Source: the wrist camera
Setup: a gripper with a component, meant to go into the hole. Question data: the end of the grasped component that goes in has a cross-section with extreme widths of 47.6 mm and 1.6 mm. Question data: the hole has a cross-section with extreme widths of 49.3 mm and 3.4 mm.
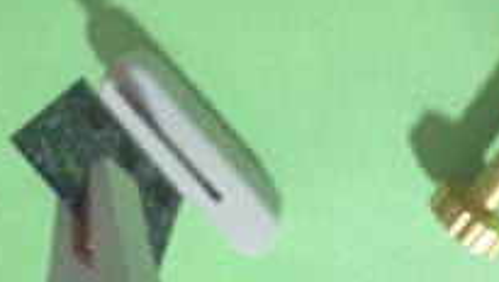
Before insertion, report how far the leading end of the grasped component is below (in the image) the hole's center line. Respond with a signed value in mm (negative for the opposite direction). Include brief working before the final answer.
Leading end at [132, 137], hole at [169, 144]
Gap along the axis ≈ 12.4 mm
Pushed straight in, it lands at [143, 123]
Its miss has a component of 18.1 px up in the image
Scale that way ≈ 2.92 px/mm
Offset = 18.1 / 2.92 = 6.2 mm
Final answer: -6.2

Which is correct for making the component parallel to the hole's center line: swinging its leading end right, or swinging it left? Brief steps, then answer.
Leading end at [132, 137]
50 mm back along its center line: [93, 198]
If it were straight, that would be at [73, 212]
The difference has a component of 19.6 px right
At about 4.01 px/mm, that's 19.6 / 4.01 = 4.9 mm
Its back end leans asin(4.9 / 50) = 6° that way, so its leading end points left
Final answer: Right

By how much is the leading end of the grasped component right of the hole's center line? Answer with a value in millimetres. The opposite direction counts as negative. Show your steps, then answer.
Leading end at [132, 137], hole at [169, 144]
Gap along the axis ≈ 12.4 mm
Pushed straight in, it lands at [143, 123]
Its miss has a component of 27.7 px left
Scale that way ≈ 3.08 px/mm
Offset = 27.7 / 3.08 = 9.0 mm
Final answer: -9.0

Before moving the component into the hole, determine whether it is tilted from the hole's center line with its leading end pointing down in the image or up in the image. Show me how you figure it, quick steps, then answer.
Leading end at [132, 137]
50 mm back along its center line: [93, 198]
If it were straight, that would be at [73, 212]
The difference has a component of 16.9 px up in the image
At about 3.68 px/mm, that's 16.9 / 3.68 = 4.6 mm
Its back end leans asin(4.6 / 50) = 5° that way, so its leading end points down in the image
Final answer: Down

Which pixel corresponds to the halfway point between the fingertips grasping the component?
[96, 187]

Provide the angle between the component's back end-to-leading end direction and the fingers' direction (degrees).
21

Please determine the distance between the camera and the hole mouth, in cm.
22.8 cm

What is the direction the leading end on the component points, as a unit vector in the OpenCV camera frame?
[0.25, -0.23, 0.94]

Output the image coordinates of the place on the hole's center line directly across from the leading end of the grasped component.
[160, 160]
